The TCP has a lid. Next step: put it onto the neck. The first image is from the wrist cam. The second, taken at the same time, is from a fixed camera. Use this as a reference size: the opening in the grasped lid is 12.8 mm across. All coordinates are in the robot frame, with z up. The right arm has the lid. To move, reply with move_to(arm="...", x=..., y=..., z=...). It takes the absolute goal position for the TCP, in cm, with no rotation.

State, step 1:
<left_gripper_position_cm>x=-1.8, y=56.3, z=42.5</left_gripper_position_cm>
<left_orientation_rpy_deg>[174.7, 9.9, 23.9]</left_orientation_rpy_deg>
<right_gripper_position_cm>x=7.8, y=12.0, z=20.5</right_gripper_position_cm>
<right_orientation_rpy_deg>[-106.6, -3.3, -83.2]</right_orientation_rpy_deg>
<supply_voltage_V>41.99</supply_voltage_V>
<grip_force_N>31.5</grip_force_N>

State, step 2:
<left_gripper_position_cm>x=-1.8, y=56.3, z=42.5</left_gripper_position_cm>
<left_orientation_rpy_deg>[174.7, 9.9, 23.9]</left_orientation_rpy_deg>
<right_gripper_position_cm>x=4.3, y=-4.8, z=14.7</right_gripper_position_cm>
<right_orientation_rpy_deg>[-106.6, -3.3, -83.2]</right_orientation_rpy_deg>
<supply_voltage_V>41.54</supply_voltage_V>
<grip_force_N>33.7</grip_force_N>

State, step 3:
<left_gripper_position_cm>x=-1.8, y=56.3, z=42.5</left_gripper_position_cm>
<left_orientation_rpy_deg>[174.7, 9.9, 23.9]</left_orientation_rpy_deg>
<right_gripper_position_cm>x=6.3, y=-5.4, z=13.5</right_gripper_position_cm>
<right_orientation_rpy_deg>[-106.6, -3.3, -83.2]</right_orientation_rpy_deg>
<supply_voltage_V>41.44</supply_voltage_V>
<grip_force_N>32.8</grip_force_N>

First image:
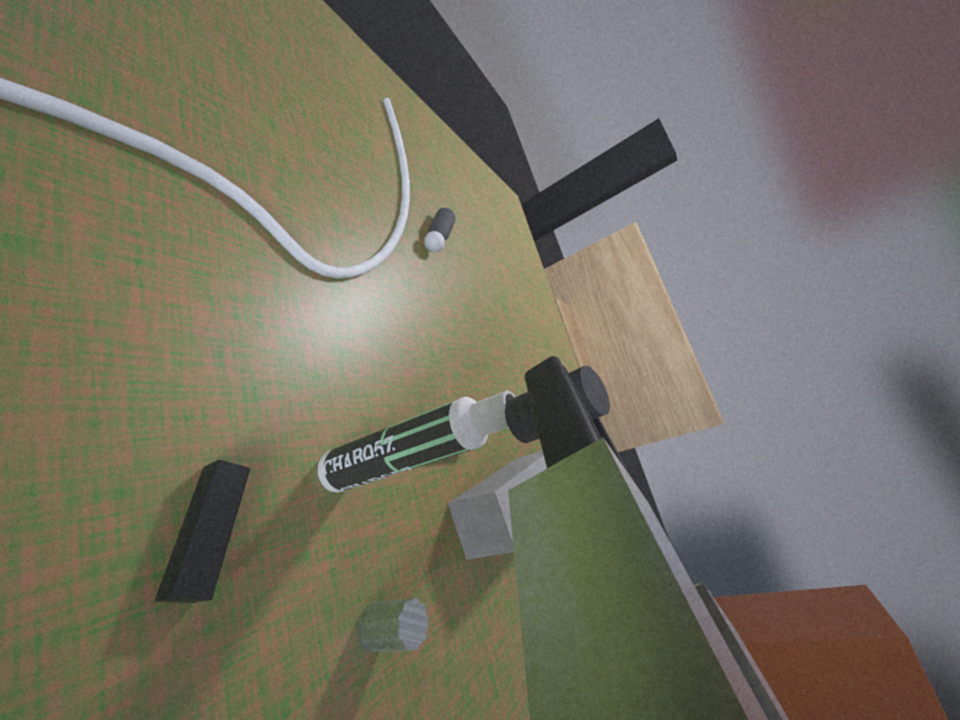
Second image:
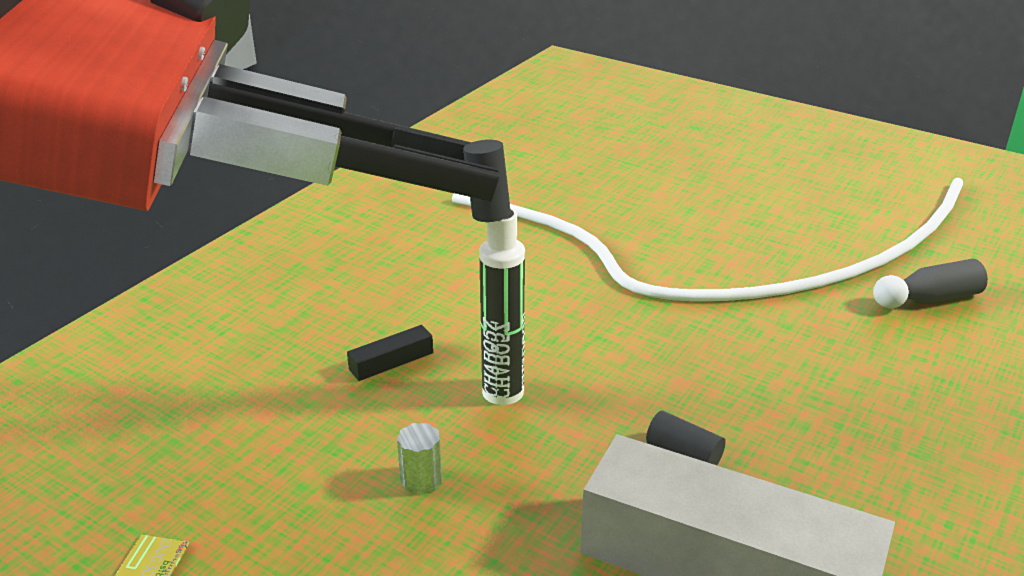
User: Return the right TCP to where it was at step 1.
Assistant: move_to(arm="right", x=7.8, y=12.0, z=20.5)
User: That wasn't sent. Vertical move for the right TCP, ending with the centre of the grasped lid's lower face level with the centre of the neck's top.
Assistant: move_to(arm="right", x=6.3, y=-5.4, z=13.4)
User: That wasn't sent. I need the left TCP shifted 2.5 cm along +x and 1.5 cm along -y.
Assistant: move_to(arm="left", x=0.7, y=54.8, z=42.5)
